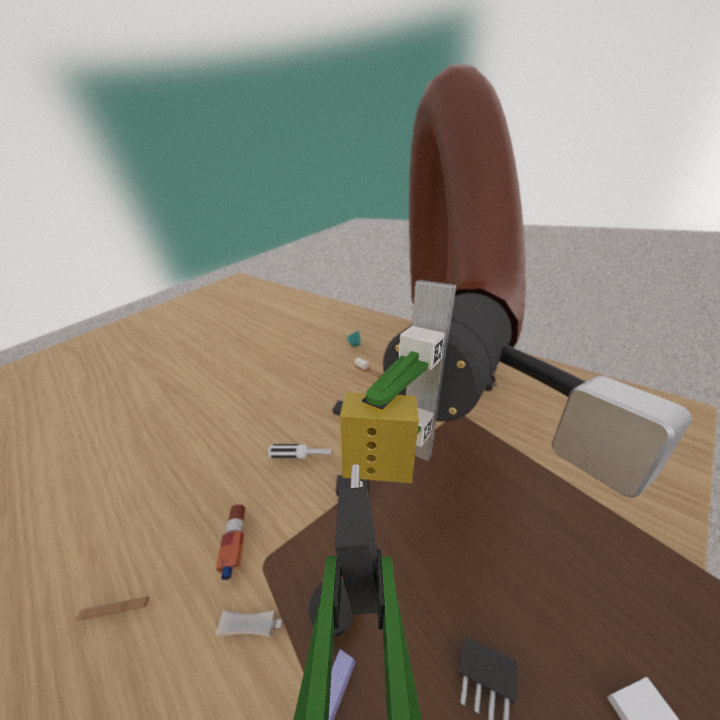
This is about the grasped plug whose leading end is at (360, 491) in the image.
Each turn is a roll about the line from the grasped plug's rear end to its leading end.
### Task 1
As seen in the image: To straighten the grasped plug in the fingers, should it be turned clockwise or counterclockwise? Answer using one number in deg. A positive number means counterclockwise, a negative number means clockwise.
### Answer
-8

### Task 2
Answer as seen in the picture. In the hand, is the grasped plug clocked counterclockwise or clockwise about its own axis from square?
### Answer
Counterclockwise

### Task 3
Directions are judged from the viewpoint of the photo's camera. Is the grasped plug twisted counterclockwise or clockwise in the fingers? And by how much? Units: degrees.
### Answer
Counterclockwise, 8 degrees
